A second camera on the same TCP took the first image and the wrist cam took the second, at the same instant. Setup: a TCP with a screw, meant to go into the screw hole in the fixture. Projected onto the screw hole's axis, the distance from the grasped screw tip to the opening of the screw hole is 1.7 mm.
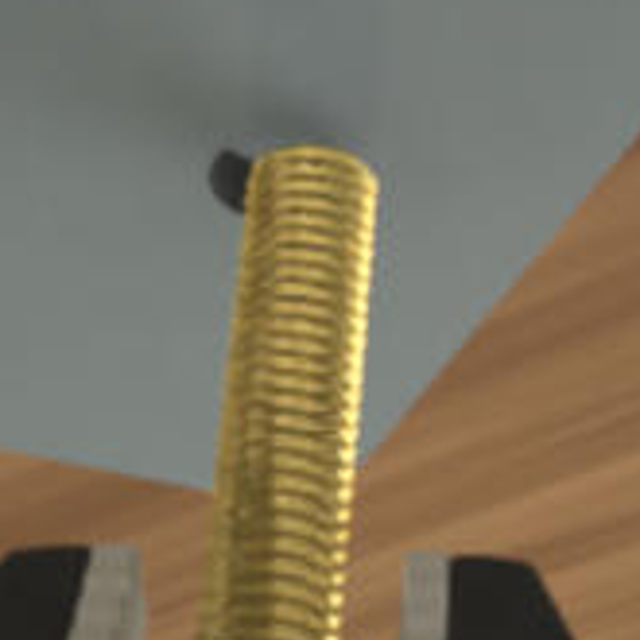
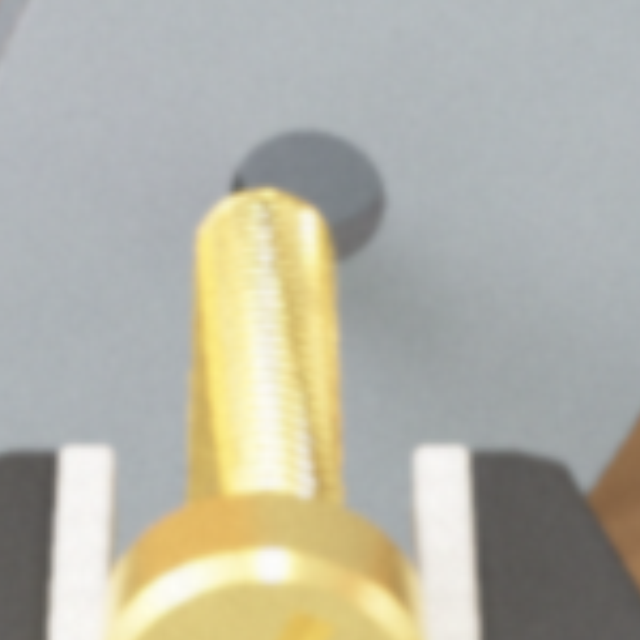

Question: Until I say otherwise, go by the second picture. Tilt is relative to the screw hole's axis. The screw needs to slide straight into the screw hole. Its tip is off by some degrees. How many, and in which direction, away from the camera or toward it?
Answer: 3 degrees, away from the camera.
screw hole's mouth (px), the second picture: (307, 199)
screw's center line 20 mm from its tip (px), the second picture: (264, 427)
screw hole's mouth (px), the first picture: (278, 180)
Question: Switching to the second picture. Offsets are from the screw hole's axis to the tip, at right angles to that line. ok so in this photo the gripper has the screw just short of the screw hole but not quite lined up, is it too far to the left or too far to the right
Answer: too far to the left
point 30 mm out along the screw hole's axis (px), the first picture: (262, 599)
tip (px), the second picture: (264, 248)
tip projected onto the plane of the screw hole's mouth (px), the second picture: (266, 233)
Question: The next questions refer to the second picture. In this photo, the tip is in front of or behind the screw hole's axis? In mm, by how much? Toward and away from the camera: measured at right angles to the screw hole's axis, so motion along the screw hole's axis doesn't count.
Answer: 2.6 mm behind
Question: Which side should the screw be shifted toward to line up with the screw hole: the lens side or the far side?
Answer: the lens side
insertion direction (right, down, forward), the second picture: [0.06, -0.48, 0.88]
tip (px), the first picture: (312, 177)
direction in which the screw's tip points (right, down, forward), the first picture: [0.01, -0.82, 0.57]
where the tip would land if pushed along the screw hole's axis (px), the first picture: (313, 156)
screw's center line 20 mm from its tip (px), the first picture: (284, 455)
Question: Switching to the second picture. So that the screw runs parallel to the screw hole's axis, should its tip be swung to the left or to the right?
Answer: right
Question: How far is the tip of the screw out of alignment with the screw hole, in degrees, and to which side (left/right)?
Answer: 3 degrees, left
